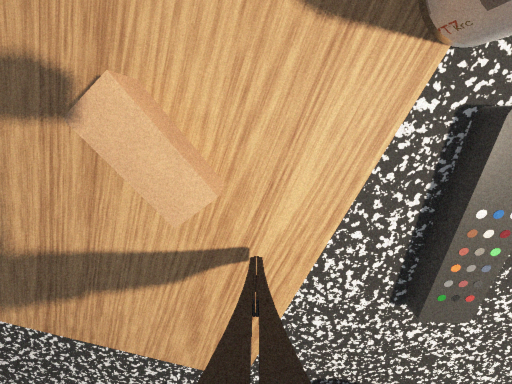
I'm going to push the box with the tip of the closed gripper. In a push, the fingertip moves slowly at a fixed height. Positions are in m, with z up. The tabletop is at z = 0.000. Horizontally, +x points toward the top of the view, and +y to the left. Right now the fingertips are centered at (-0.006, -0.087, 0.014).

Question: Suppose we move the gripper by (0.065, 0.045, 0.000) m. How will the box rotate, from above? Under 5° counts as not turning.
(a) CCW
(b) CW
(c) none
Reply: c

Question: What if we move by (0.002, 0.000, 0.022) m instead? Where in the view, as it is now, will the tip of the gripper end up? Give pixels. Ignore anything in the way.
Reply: (255, 282)

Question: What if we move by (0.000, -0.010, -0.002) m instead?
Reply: (268, 261)
